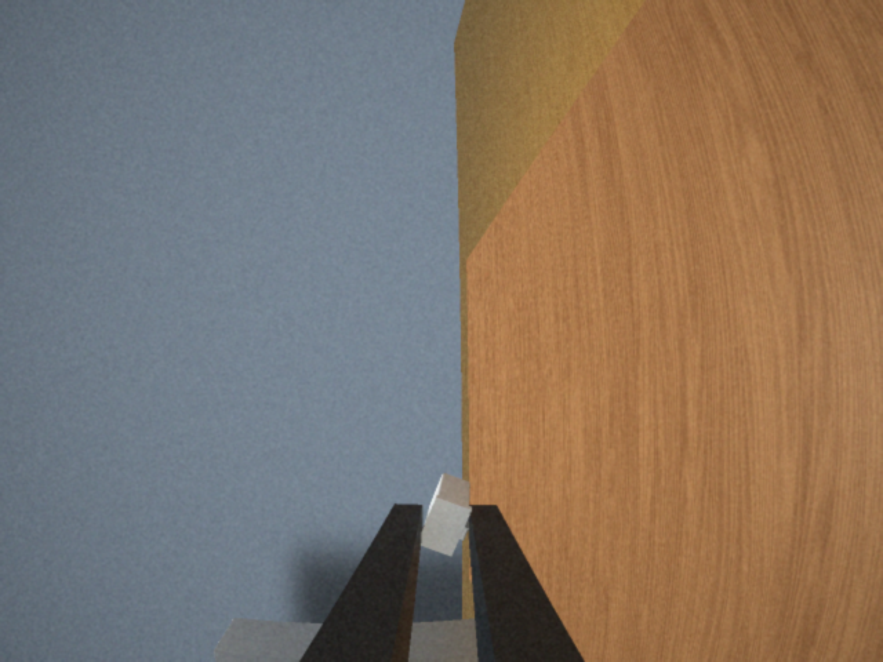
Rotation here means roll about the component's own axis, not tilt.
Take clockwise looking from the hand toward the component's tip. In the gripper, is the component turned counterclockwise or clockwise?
Clockwise

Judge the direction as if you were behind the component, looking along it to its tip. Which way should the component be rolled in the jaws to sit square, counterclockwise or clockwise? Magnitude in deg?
20 degrees counterclockwise

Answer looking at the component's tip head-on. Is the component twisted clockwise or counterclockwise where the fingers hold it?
Counterclockwise
